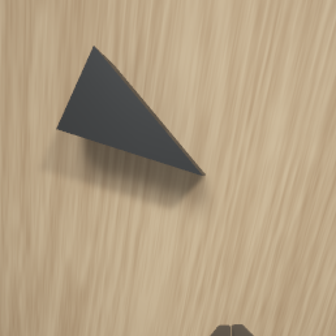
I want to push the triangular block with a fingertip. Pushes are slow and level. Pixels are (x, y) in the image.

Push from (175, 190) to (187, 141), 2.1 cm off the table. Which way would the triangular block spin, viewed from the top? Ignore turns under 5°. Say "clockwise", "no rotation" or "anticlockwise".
anticlockwise
